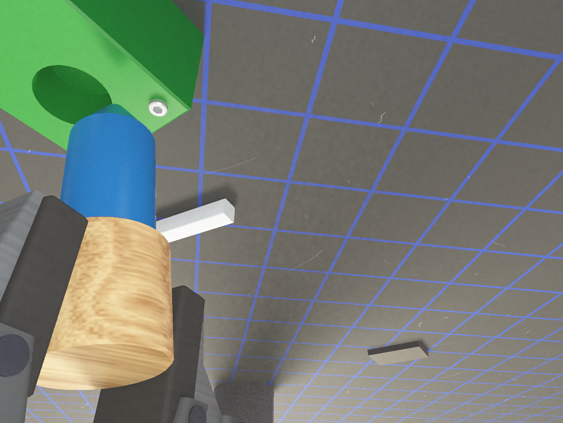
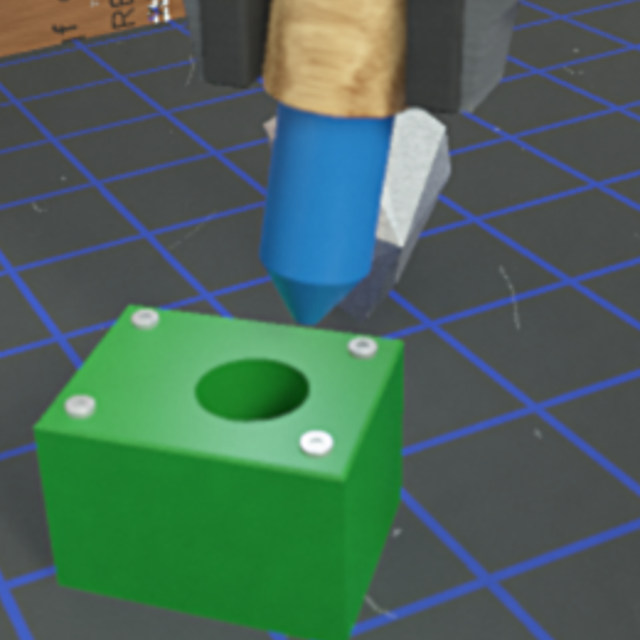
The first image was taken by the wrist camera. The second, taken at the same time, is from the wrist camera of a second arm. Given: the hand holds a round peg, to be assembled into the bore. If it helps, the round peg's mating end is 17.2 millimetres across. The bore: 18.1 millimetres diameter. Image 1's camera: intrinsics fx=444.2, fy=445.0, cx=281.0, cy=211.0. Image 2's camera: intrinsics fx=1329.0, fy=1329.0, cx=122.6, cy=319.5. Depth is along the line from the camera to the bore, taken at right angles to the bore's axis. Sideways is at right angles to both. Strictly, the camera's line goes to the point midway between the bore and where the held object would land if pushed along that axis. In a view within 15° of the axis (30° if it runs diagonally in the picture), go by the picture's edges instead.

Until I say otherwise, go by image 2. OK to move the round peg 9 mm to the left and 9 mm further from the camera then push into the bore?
Not yet. That move goes the wrong way. Tilt the round peg's back end 8.9° to the left and 4.1° nearer to the camera, pivoting on its tip. Move the round peg 9 mm to the left and 9 mm nearer to the camera. Then guide it straight in.
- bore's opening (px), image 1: [73, 97]
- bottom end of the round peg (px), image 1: [115, 110]
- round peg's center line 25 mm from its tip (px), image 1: [109, 198]
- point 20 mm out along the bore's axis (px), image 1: [46, 158]
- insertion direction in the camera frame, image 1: [0.00, -0.80, 0.60]
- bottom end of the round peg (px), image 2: [305, 319]
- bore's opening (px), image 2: [252, 389]
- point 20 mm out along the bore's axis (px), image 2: [246, 276]
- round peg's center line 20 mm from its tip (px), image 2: [323, 201]
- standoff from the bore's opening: 7 mm
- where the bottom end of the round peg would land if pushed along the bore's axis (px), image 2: [306, 356]
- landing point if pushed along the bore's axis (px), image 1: [122, 90]
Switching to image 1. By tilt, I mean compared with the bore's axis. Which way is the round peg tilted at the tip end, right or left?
Left
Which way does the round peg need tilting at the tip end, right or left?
Right
